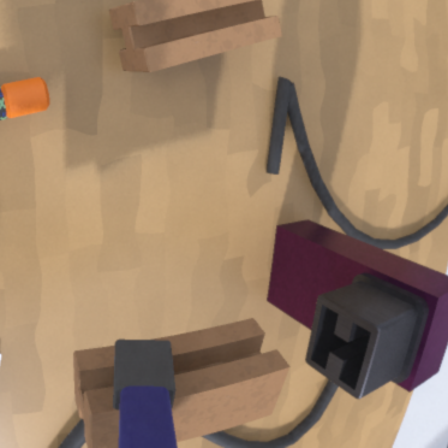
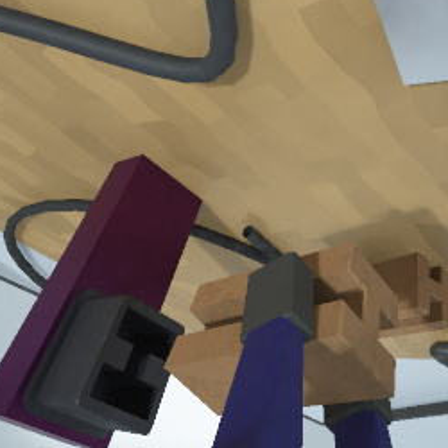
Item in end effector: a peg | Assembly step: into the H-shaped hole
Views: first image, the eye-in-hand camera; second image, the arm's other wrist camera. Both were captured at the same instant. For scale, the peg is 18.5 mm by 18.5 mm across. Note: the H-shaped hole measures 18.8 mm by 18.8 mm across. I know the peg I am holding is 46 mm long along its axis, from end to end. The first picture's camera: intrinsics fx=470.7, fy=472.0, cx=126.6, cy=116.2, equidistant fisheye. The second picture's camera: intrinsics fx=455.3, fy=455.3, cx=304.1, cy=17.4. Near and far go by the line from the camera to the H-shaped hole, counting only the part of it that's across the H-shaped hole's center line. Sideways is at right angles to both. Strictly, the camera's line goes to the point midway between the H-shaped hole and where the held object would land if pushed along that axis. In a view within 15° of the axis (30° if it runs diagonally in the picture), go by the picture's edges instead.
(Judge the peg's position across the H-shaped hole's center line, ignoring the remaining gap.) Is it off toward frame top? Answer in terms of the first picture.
Yes

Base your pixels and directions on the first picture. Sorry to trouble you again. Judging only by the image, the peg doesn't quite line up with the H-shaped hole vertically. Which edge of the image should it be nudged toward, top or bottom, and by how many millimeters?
Bottom, 2.6 mm

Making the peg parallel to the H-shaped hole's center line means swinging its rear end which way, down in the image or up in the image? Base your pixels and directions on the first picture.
down

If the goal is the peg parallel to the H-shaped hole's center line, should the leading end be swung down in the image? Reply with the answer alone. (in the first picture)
no

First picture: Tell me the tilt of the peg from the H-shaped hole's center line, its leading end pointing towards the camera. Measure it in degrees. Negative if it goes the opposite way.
7

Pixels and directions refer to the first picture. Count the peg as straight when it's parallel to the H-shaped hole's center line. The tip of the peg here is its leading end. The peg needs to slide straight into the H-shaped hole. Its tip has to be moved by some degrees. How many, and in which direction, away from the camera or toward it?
7 degrees, away from the camera.

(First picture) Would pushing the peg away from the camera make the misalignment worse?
Yes

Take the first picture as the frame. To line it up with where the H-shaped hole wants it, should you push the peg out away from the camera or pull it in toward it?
Pull in

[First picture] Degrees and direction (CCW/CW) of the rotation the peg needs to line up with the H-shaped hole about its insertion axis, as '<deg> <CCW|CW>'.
12 CCW
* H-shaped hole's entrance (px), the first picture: (338, 347)
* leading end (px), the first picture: (264, 366)
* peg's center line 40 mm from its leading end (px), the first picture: (107, 402)
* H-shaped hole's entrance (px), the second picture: (137, 362)
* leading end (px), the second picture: (206, 347)
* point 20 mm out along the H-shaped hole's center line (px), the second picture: (190, 364)
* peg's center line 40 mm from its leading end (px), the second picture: (347, 319)
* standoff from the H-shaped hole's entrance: 23.5 mm
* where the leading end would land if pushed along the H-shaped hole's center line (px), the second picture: (144, 346)
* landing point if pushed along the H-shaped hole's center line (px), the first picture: (330, 341)

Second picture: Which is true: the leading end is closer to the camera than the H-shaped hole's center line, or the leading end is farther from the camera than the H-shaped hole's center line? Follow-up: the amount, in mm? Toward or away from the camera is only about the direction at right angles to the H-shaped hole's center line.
farther, 1.1 mm
